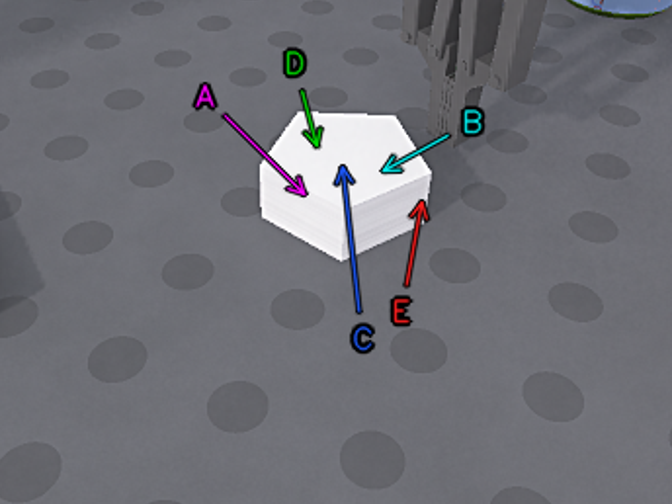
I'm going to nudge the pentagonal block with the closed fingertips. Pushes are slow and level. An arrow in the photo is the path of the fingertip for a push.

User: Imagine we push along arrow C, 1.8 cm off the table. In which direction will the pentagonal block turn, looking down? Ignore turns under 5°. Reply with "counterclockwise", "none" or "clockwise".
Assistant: clockwise
